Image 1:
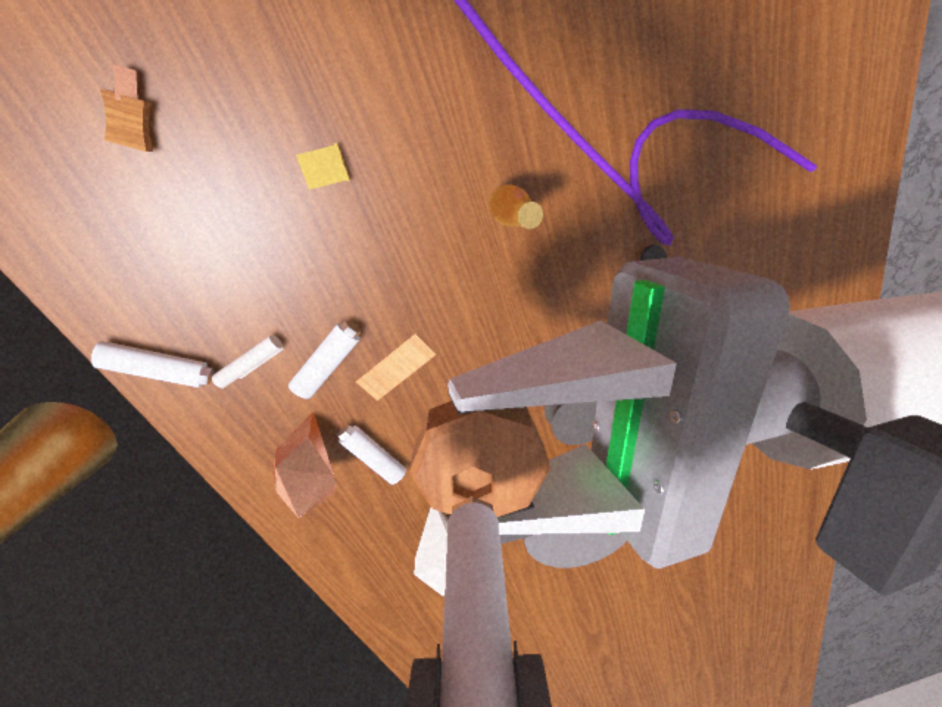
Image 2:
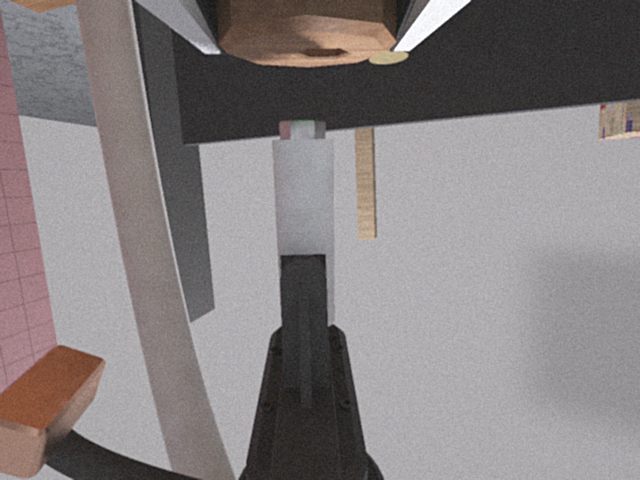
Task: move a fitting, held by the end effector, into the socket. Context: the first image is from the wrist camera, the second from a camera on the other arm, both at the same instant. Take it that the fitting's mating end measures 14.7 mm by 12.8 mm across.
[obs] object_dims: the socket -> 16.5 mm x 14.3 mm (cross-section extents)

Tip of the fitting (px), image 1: (472, 512)
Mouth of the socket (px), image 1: (472, 485)
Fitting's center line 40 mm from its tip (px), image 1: (477, 653)
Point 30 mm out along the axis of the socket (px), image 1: (475, 558)
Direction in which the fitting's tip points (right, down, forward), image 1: [-0.02, -0.42, 0.91]
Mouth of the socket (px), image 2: (323, 54)
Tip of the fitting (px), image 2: (302, 121)
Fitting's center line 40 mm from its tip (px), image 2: (305, 241)
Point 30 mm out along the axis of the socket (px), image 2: (324, 155)
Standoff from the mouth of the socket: 19.1 mm
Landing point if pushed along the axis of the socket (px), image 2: (300, 54)
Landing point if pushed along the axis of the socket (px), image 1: (471, 470)
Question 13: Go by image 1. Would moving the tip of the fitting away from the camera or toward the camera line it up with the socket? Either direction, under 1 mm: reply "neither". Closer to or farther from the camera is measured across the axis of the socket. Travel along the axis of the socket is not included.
Away
